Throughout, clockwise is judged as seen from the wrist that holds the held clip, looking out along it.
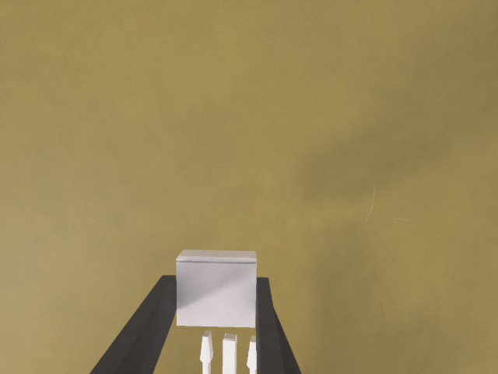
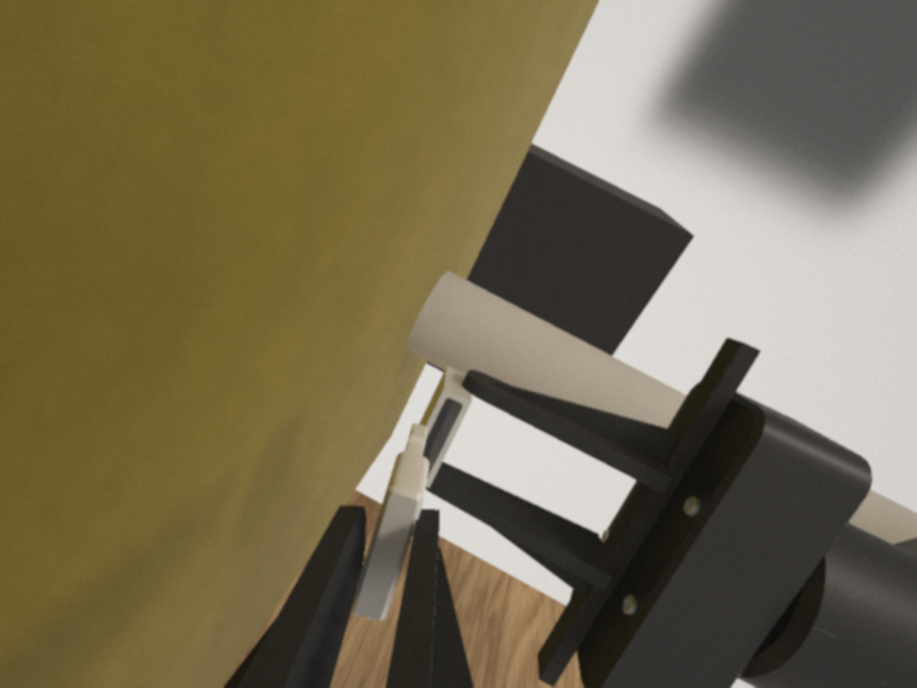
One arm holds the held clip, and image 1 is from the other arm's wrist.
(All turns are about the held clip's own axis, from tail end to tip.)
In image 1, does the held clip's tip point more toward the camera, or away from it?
Toward
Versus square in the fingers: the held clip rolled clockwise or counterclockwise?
Clockwise
